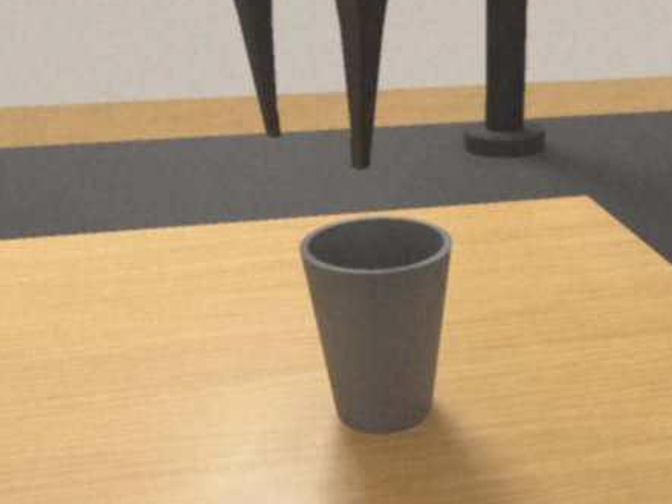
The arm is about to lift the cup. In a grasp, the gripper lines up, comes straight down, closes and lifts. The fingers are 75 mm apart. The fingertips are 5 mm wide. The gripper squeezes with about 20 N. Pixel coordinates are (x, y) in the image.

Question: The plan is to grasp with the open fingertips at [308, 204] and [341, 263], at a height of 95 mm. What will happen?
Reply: The fingers miss it, and close on air.
